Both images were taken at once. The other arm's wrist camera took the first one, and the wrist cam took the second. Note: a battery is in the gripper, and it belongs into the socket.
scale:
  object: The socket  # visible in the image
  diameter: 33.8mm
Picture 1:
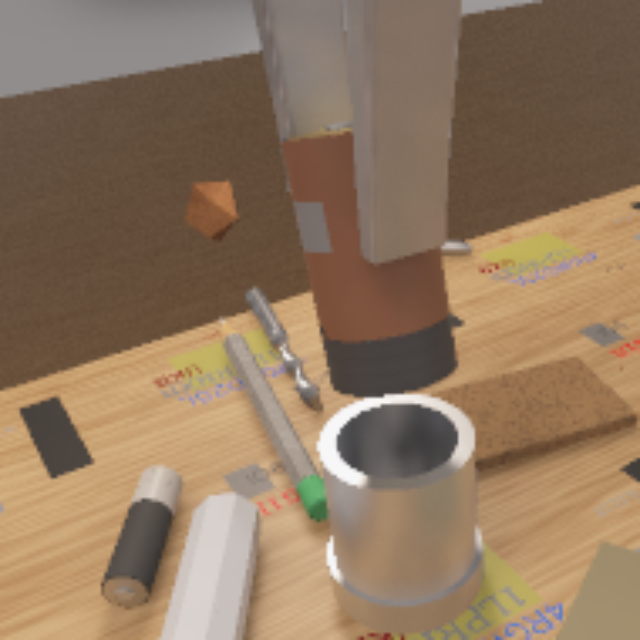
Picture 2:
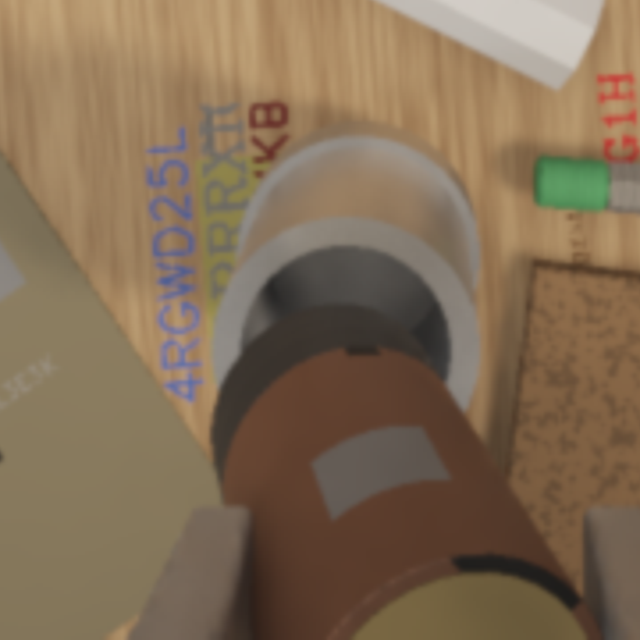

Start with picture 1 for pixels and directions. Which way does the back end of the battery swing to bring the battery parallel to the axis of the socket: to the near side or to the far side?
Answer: Near side
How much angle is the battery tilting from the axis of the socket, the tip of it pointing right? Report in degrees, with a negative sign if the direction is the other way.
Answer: +6
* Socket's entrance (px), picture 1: (397, 438)
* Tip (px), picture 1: (394, 374)
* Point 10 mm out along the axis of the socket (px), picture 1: (394, 409)
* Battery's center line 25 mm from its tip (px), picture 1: (377, 279)
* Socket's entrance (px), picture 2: (345, 350)
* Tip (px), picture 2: (326, 417)
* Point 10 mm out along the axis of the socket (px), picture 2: (341, 379)
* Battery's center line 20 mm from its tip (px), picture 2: (358, 494)
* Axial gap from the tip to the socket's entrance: 22 mm
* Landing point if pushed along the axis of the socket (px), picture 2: (336, 350)
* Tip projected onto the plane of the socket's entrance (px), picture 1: (399, 441)
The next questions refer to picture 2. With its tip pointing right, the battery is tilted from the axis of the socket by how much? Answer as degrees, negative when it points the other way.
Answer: -16
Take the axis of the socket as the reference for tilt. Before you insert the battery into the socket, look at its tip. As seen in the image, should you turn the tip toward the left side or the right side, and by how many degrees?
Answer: The right side, 16 degrees
